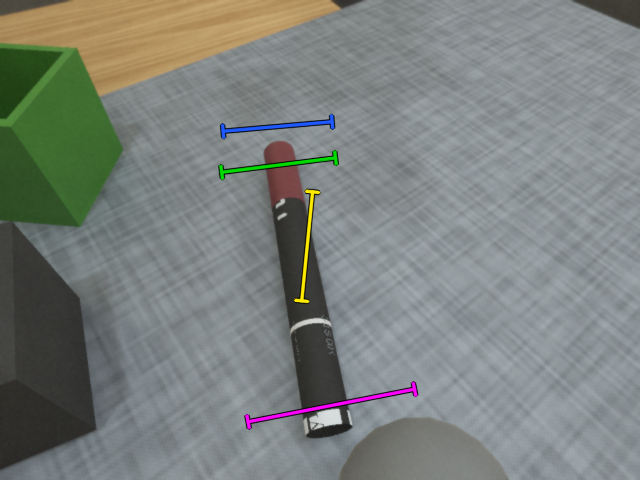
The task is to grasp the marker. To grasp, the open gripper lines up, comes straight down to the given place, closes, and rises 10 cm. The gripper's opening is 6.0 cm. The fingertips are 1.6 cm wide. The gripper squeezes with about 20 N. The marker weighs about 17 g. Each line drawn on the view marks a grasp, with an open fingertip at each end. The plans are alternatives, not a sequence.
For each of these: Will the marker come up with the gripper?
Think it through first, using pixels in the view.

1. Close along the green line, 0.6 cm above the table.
Open fingertips: (221, 172) and (335, 157)
Way in: clear.
The fingers overlap it by 1.0 cm from their tips.
Width at the pads: 1.5 cm
Once gripped, the pads press on it head-on.
Weight: about 17 g
Center of mass: (298, 260), 6.4 cm horizontally from the middle of where it's gripped
The pads can hold that.
Answer: Yes

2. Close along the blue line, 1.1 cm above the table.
Open fingertips: (223, 131) and (332, 121)
Way in: clear.
Between the pads: nothing. They close 1.0 cm to the side of it.
Answer: No

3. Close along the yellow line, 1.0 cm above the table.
Open fingertips: (301, 300) and (312, 191)
Way in: a finger hits the marker at (307, 303).
Answer: No
